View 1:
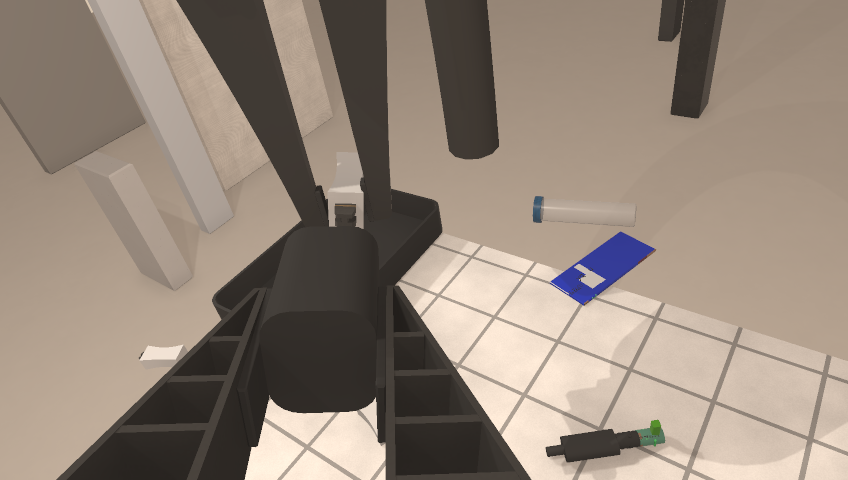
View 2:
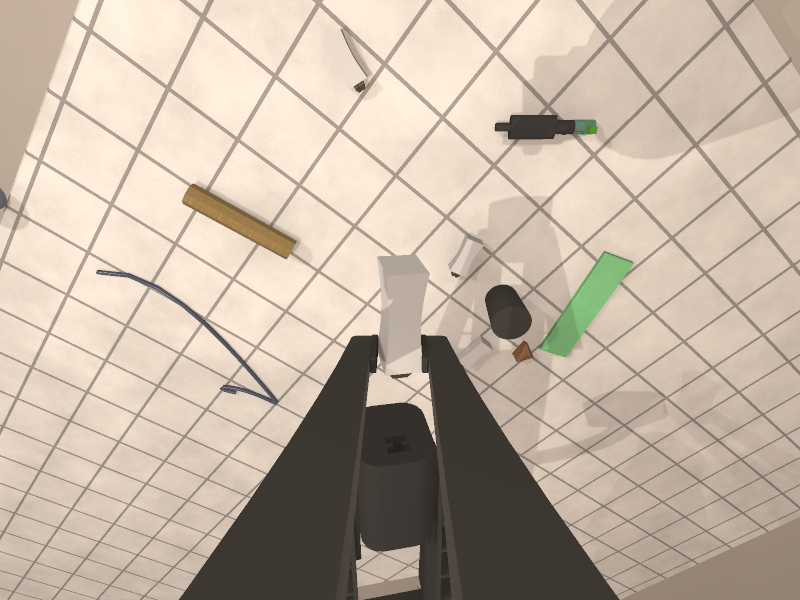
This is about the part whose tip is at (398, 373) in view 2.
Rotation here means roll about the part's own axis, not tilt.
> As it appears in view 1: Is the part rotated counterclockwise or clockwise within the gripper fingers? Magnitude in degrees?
12° clockwise
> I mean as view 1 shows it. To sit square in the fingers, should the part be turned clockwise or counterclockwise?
counterclockwise
